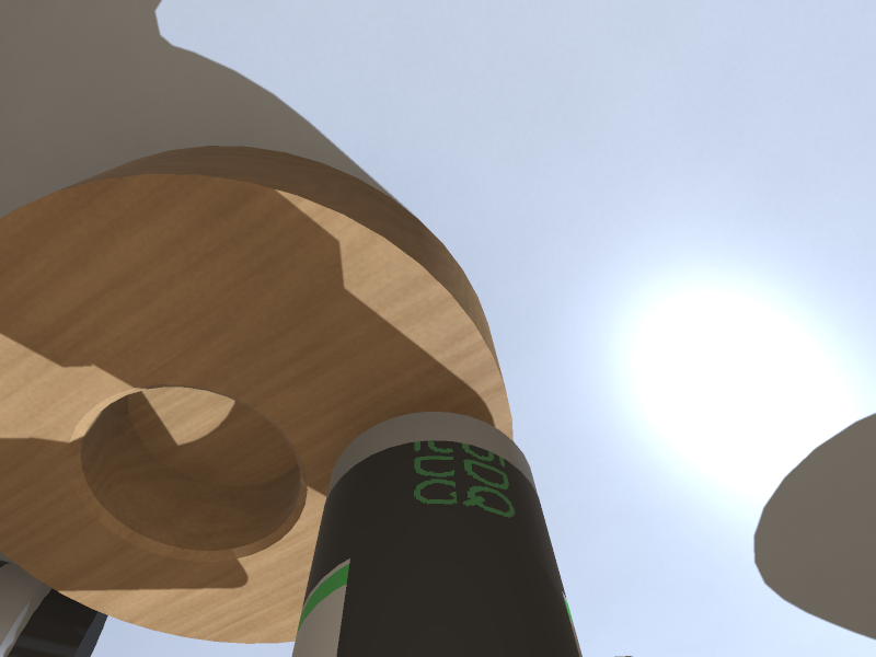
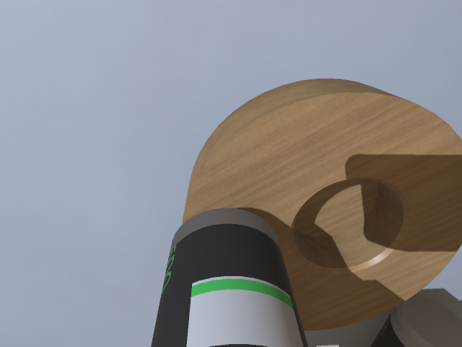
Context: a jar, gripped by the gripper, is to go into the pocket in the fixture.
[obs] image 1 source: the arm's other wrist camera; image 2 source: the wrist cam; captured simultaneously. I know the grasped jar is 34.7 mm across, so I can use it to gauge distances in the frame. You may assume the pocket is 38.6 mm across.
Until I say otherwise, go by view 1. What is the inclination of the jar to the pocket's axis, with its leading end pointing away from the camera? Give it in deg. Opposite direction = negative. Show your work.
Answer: Leading end at (431, 488)
20 mm back along its center line: (434, 588)
If it were straight, that would be at (435, 591)
The difference has a component of 2.1 px closer to the camera
At about 5.09 px/mm, that's 2.1 / 5.09 = 0.4 mm
Its tail end leans asin(0.4 / 20) = 1° that way, so its leading end points farther from the camera
Answer: 1
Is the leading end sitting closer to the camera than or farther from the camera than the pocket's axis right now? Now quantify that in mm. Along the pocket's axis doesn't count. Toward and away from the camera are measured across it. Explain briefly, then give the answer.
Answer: View 1: leading end at (431, 488), pocket at (190, 481)
View 2: leading end at (225, 247), pocket at (349, 230)
Let g be the gap along the axis, d the offset away from view 1's camera, and s the offset to the right in view 1
s ≈ 41.0 mm
In view 1 it looks -12.5 mm out along the axis: 0.73 g + 0.67 d - 0.17 s = -12.5
In view 2 it looks -13.0 mm out along the axis: 0.71 g - 0.44 d - 0.55 s = -13.0
Solving: g = 5.0 mm, d = -13.7 mm
Answer: closer, 13.7 mm
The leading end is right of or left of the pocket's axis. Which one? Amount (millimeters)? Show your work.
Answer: Leading end at (431, 488), pocket at (190, 481)
Gap along the axis ≈ 5.2 mm
Pushed straight in, it lands at (430, 467)
Its miss has a component of 230.7 px right
Scale that way ≈ 5.63 px/mm
Offset = 230.7 / 5.63 = 41.0 mm
Answer: right, 41.0 mm
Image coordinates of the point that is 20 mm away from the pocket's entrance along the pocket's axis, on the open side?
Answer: (141, 577)
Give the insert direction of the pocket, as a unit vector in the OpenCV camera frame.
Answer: [-0.04, -0.46, 0.89]
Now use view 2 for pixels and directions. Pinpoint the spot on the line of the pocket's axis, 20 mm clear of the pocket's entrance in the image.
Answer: (378, 275)
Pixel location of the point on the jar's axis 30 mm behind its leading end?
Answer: (228, 338)
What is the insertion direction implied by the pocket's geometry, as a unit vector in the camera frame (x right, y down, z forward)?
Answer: [-0.04, -0.46, 0.89]
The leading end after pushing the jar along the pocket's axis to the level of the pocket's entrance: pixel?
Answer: (224, 237)
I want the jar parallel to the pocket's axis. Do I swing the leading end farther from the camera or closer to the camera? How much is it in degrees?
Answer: farther, 1°
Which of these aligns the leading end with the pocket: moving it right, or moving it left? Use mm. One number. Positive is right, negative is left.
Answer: 41.3
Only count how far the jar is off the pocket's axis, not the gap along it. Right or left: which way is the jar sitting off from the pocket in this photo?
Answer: left
